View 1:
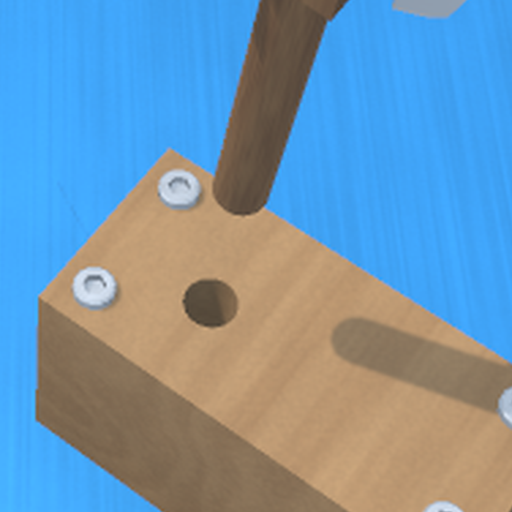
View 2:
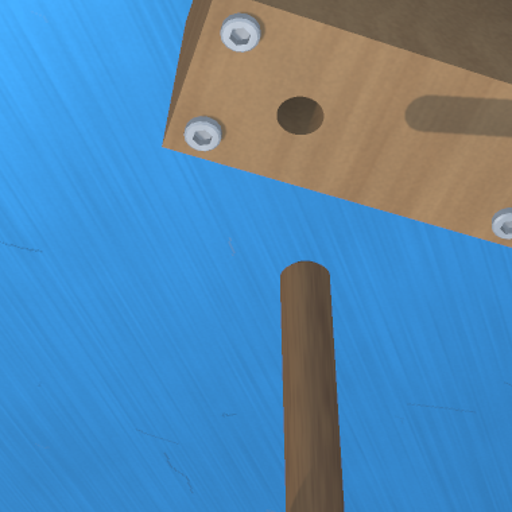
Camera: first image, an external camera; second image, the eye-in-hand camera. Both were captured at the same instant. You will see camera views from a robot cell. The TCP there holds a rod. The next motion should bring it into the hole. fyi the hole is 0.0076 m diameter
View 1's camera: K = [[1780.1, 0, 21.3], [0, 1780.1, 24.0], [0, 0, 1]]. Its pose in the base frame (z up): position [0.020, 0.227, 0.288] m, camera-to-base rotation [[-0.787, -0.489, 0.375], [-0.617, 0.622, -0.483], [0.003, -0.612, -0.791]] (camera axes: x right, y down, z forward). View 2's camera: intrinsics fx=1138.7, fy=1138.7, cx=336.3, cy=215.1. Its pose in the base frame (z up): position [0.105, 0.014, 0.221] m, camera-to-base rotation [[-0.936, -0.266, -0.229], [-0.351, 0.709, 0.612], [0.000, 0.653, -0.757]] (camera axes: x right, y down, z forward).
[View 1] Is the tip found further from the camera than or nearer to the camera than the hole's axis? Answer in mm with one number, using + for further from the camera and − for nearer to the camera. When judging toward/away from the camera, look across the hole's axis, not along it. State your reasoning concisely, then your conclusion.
View 1: tip at [240, 192], hole at [210, 302]
View 2: tip at [304, 272], hole at [300, 116]
Let g be the gap along the axis, d the offset away from view 1's camera, and s the offset to the right in view 1
s ≈ 1.1 mm
In view 1 it looks 13.7 mm out along the axis: 0.49 g + 0.87 d = 13.7
In view 2 it looks 21.7 mm out along the axis: 0.59 g - 0.8 d - 0.11 s = 21.7
Solving: g = 33.1 mm, d = -2.9 mm
Answer: -2.9
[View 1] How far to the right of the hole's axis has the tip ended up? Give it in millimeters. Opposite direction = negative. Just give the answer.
1.1
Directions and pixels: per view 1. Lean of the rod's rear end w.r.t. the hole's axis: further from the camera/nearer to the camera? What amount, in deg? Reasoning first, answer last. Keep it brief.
If it were straight, the rod would be seen about 33° from end-on
It's seen about 25° from end-on
Its rear end leans 33 - 25 = 8° nearer to the camera, so its tip points further from the camera
Answer: nearer, 8 degrees
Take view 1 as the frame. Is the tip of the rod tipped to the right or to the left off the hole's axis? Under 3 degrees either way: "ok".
ok
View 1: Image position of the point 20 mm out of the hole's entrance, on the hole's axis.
[224, 226]
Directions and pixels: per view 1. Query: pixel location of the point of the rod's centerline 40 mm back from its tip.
[286, 34]
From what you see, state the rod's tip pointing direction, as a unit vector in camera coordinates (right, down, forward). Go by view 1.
[-0.01, 0.48, 0.88]
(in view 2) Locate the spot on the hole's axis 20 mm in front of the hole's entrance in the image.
[296, 195]
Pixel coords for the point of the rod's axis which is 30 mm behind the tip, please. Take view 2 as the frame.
[313, 464]
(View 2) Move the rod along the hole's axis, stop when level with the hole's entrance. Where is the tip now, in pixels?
[309, 130]
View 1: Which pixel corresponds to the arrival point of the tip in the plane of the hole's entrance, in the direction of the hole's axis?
[215, 323]
